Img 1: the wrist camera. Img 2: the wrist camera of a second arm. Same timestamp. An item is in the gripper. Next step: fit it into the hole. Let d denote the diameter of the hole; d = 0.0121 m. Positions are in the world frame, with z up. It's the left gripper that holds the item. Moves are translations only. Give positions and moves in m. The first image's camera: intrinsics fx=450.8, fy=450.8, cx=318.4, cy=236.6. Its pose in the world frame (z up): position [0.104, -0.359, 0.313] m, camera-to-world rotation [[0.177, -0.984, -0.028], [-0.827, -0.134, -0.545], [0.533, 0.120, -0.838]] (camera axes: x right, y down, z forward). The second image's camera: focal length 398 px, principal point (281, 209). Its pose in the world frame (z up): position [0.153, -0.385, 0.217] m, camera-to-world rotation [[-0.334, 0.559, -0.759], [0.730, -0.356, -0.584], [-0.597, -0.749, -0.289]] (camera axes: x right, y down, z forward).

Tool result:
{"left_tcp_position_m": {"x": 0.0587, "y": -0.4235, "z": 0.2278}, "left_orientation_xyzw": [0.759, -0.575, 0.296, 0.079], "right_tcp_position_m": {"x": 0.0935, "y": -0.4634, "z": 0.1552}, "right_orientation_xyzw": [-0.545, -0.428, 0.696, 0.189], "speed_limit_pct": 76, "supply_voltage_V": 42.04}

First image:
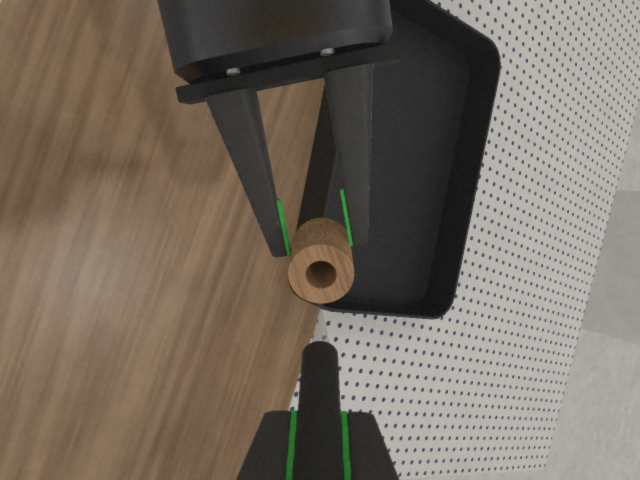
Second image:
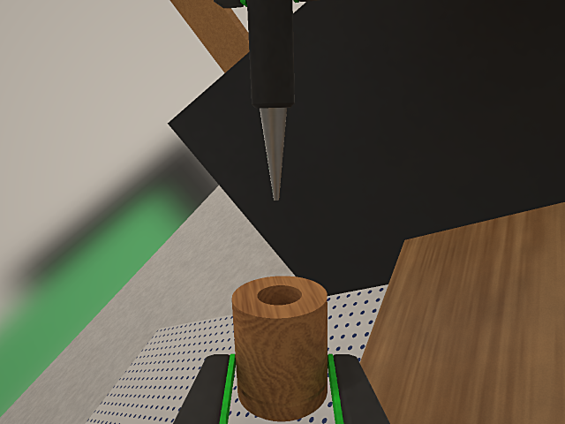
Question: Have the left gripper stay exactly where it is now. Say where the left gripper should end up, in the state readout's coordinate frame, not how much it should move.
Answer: {"x": 0.0587, "y": -0.4235, "z": 0.2278}
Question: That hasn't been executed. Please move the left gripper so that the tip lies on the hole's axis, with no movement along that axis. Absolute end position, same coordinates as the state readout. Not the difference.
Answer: {"x": 0.0587, "y": -0.4235, "z": 0.2278}
